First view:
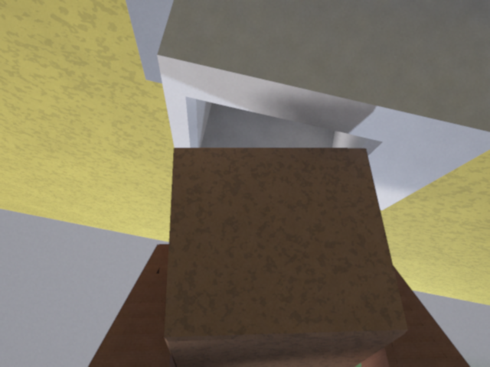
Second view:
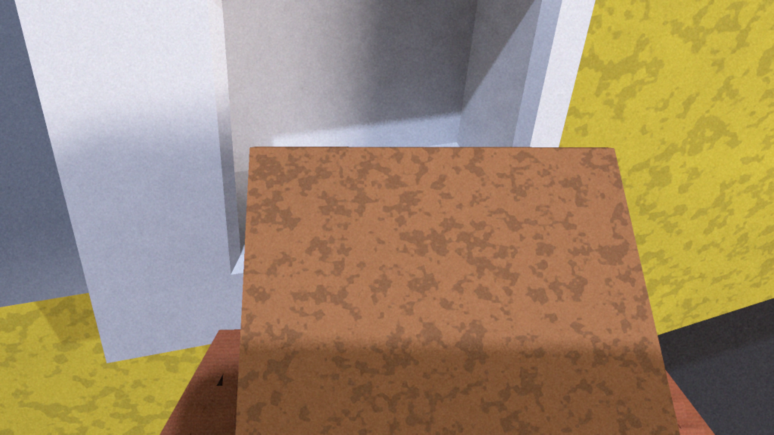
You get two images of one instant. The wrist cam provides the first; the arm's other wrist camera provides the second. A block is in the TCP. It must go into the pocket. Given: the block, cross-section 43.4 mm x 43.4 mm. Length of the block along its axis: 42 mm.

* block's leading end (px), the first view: (262, 194)
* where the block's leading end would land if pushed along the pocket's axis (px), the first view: (272, 143)
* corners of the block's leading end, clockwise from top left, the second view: (255, 146), (607, 147), (533, 301), (273, 304)
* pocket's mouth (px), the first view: (270, 153)
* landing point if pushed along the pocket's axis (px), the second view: (386, 171)
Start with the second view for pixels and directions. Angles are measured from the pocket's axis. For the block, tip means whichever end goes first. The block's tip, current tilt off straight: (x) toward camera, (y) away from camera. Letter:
x
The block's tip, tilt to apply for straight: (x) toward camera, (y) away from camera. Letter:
y
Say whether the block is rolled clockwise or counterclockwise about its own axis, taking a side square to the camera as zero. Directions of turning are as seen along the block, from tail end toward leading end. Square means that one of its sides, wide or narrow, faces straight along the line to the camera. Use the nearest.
clockwise
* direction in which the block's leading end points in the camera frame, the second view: [-0.05, -0.85, 0.52]
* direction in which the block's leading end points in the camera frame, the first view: [-0.05, -0.85, 0.52]
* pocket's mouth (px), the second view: (386, 132)
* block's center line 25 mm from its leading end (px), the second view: (430, 409)
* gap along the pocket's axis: 14.8 mm
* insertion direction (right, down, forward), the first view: [0.20, -0.94, 0.28]
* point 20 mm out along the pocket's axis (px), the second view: (430, 222)
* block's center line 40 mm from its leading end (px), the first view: (273, 352)
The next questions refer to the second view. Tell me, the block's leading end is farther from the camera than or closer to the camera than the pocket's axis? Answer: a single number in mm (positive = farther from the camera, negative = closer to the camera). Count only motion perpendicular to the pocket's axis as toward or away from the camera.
7.0
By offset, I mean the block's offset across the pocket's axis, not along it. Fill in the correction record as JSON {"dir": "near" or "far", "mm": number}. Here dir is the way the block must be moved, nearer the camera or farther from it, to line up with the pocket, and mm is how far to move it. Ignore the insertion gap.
{"dir": "near", "mm": 7.0}
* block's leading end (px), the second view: (417, 236)
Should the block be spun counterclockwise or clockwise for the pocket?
Clockwise
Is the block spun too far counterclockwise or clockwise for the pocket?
Counterclockwise
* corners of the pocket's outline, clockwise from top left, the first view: (193, 102), (372, 143), (325, 189), (197, 160)
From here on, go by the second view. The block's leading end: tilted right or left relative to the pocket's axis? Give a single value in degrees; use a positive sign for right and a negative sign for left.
18
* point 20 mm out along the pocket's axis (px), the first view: (257, 219)
